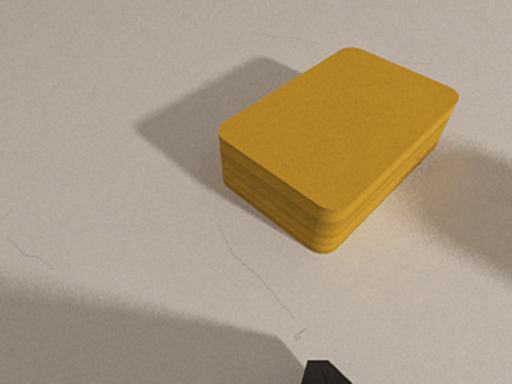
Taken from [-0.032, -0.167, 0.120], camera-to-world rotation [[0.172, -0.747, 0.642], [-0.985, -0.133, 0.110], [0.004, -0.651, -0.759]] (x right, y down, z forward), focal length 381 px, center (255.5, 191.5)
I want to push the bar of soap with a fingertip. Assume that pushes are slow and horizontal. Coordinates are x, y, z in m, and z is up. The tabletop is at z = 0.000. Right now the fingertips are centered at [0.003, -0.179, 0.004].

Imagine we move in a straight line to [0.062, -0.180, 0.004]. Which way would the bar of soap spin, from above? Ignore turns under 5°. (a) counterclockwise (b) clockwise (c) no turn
c

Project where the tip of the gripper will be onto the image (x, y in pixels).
[329, 211]
